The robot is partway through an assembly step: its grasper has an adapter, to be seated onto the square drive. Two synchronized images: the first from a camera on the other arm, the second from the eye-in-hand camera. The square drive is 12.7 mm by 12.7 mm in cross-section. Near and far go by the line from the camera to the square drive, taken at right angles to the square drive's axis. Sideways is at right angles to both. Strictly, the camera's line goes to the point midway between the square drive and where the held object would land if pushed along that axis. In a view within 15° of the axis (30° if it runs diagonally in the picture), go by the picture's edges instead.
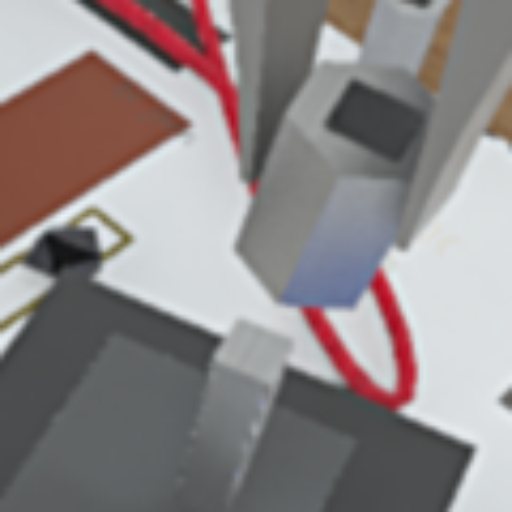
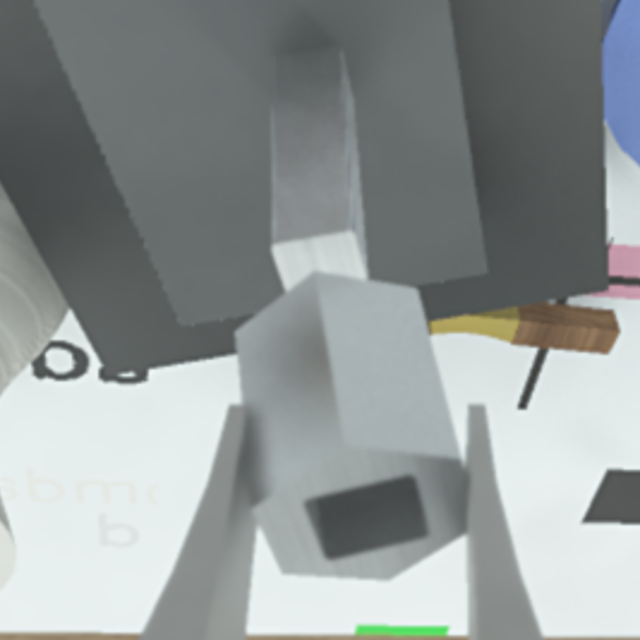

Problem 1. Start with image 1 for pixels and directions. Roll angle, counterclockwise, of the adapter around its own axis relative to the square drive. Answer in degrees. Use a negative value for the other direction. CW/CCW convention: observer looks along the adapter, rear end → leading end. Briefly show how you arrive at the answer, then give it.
Across its leading end, its midline runs from (247, 225) to (368, 285)
Matched to the square drive, that would run from (247, 225) to (368, 285)
So it's rolled about 0°
Final answer: 0
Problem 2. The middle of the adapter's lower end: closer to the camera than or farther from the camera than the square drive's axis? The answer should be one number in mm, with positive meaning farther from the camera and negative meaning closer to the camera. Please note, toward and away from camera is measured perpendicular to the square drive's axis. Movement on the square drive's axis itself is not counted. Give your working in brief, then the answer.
Image 1: leading end at (307, 255), square drive at (254, 350)
Image 2: leading end at (337, 345), square drive at (321, 269)
Let g be the gap along the axis, d the offset away from image 1's camera, and s the offset to the right in image 1
s ≈ 3.6 mm
In image 1 it looks 18.3 mm out along the axis: 0.67 g + 0.74 d - 0.01 s = 18.3
In image 2 it looks 10.3 mm out along the axis: 0.66 g - 0.7 d - 0.25 s = 10.3
Solving: g = 22.1 mm, d = 4.8 mm
Final answer: 4.8
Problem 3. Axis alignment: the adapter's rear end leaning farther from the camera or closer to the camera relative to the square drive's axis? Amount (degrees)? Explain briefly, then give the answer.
If it were straight, the adapter would be seen about 47° from end-on
It's seen about 47° from end-on
Its rear end leans 47 - 47 = 0°
Final answer: 0°
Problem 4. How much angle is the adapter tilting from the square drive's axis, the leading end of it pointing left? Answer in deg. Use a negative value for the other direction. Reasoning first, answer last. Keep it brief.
Leading end at (307, 255)
20 mm back along its center line: (351, 167)
If it were straight, that would be at (340, 162)
The difference has a component of 11.4 px right
At about 6.24 px/mm, that's 11.4 / 6.24 = 1.8 mm
Its rear end leans asin(1.8 / 20) = 5° that way, so its leading end points left
Final answer: 5
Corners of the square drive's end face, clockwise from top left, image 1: (238, 316), (296, 341), (271, 385), (212, 359)
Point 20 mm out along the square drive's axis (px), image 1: (278, 276)
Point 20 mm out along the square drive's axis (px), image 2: (325, 364)
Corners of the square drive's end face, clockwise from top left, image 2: (270, 245), (354, 230), (370, 291), (290, 305)
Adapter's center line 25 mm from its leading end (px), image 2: (363, 490)
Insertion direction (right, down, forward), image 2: [-0.09, -0.74, 0.67]
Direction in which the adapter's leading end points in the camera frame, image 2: [-0.18, -0.72, 0.67]
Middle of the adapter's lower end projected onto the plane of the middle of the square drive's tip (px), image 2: (331, 239)
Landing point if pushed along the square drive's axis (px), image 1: (278, 337)
